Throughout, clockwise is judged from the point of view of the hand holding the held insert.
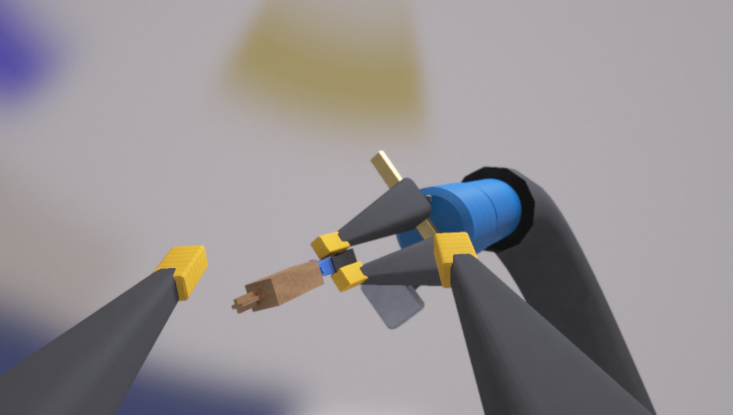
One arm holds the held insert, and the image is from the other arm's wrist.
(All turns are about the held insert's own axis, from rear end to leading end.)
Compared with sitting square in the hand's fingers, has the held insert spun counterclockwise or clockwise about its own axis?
Counterclockwise
